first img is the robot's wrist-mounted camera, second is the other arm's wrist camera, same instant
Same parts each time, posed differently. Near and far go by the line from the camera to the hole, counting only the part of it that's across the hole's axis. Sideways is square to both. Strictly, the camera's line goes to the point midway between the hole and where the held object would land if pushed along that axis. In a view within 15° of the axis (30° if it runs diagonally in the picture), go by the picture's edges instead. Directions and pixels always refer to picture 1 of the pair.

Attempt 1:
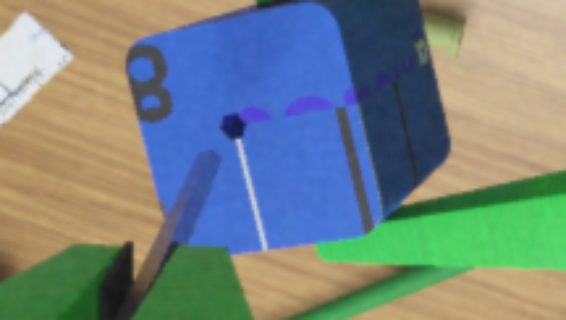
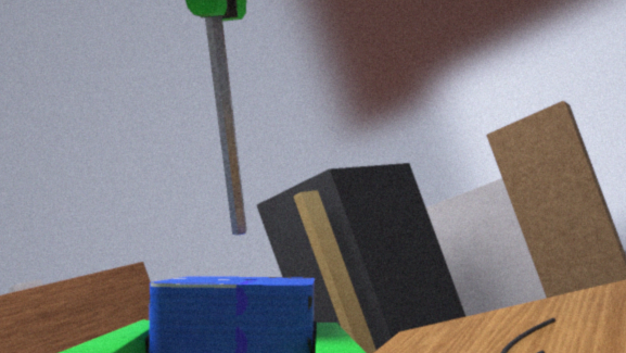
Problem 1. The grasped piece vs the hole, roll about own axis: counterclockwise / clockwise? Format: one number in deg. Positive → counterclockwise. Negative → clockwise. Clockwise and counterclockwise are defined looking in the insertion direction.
-1

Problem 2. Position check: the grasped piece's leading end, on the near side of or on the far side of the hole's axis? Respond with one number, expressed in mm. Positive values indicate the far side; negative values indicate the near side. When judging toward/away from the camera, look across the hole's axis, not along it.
-0.4

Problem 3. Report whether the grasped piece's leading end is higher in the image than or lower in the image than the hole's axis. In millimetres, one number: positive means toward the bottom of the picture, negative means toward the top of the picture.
+3.0

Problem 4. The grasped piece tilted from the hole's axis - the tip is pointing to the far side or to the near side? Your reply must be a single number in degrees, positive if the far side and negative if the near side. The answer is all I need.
+18
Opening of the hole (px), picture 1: [233, 126]

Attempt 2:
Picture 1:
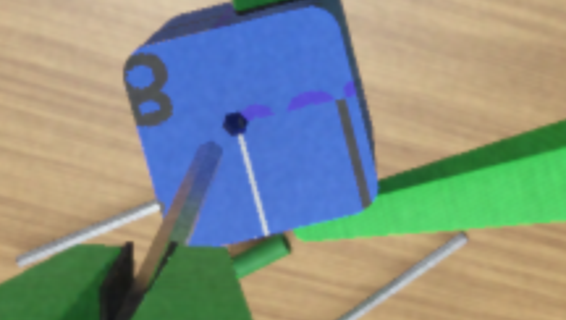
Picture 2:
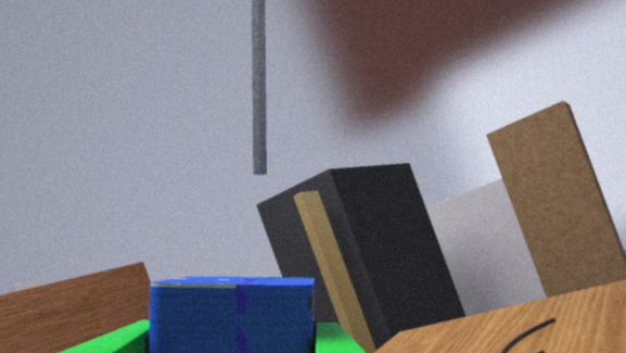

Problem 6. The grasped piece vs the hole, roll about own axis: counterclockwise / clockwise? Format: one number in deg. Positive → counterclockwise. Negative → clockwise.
+7

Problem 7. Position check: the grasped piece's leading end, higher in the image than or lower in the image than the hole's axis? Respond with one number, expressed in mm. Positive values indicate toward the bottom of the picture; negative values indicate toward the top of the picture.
-2.1

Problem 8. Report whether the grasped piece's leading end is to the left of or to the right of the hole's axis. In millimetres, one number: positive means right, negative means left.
-0.9

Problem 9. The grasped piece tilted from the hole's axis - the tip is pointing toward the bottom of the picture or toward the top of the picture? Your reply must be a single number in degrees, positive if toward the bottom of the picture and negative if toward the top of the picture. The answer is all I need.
-1
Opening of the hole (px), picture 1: [235, 124]

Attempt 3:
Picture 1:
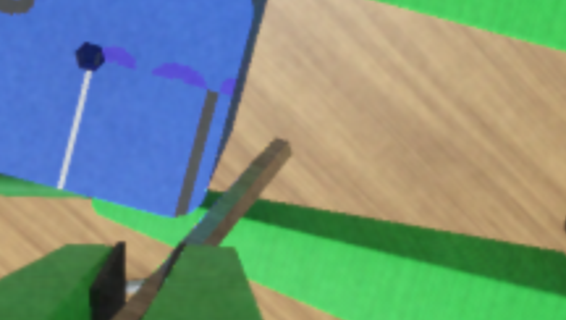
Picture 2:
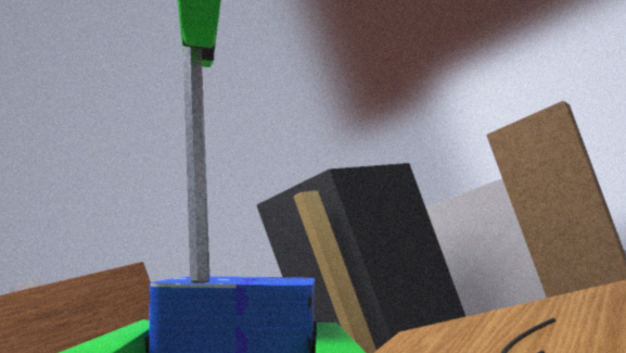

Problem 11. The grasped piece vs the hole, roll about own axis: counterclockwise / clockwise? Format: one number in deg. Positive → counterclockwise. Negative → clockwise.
0

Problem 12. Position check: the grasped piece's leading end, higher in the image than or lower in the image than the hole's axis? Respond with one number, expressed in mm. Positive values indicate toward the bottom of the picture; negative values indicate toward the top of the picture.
+14.0

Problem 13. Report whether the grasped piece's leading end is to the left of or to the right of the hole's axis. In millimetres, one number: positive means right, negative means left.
+28.2

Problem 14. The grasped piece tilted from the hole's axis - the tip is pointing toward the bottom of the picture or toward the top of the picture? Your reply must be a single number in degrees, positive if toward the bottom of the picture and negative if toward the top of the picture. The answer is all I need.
-2
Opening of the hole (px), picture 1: [89, 57]
